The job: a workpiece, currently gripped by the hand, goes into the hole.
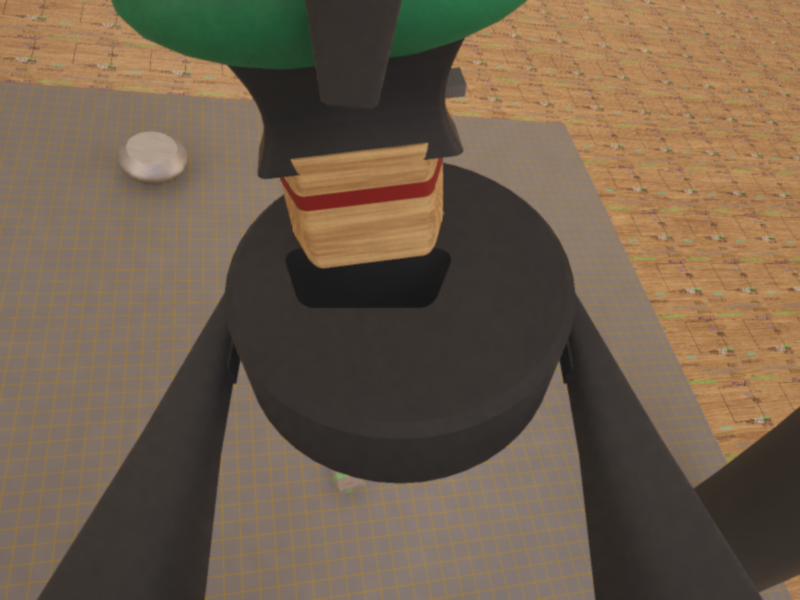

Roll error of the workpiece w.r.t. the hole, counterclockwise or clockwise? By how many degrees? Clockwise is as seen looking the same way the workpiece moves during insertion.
7° counterclockwise

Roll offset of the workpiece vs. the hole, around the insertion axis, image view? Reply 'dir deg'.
ccw 7

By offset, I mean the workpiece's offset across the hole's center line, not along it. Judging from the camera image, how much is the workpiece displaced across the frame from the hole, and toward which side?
1 mm toward the right

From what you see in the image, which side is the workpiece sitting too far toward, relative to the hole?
The right

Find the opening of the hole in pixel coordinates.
(367,277)

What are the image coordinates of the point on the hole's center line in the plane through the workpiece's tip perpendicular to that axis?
(366,261)

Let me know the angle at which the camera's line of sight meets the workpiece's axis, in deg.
48

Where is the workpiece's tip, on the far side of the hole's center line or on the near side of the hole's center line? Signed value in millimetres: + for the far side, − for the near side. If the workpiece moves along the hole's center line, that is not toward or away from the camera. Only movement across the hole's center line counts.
5

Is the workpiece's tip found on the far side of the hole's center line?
yes

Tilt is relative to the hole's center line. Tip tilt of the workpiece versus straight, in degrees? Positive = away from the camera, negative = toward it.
-7°

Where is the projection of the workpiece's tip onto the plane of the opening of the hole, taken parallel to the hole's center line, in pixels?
(372,258)

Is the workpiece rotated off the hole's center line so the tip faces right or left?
right

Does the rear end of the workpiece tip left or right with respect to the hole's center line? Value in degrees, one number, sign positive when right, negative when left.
-3

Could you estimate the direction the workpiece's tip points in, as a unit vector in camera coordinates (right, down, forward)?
[0.06, 0.68, 0.73]

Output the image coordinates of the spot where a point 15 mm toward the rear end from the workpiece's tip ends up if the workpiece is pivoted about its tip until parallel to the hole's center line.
(368,187)

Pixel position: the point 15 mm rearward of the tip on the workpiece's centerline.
(363,181)

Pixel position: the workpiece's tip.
(371,242)
